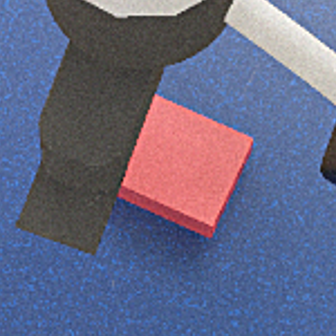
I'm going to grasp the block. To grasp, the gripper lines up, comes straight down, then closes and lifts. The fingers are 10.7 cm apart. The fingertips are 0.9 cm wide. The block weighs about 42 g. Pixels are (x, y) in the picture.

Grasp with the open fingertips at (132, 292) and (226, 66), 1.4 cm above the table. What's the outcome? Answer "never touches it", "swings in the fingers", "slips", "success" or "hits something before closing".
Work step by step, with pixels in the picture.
Way in: clear.
The fingers overlap it by 0.8 cm from their tips.
Width at the pads: 4.2 cm
Once gripped, the pads press on it head-on.
Weight: about 42 g
Center of mass: (179, 165), 0.3 cm horizontally from the middle of where it's gripped
The pads can hold that.
Answer: success
